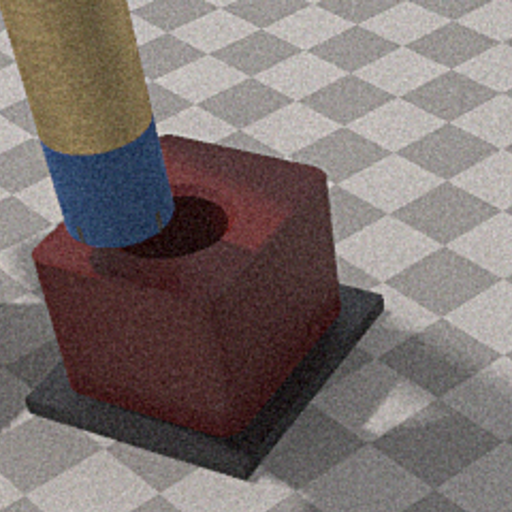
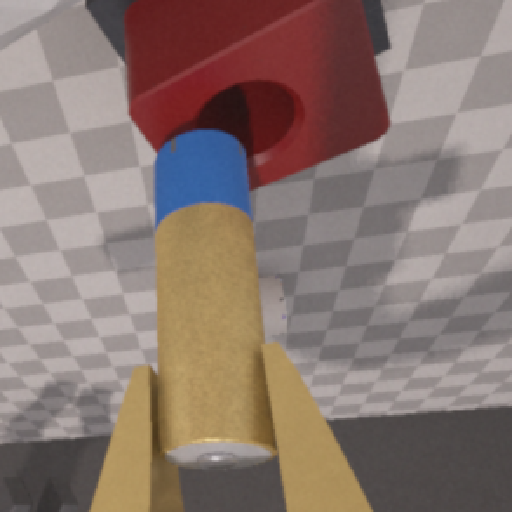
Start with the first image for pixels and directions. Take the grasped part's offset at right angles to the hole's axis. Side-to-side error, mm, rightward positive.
-9.3 mm
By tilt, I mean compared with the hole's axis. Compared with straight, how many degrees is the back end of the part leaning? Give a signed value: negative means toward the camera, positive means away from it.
-2°
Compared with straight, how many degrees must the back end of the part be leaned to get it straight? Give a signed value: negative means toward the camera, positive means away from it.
+2°
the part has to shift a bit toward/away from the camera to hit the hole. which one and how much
away, 6.5 mm
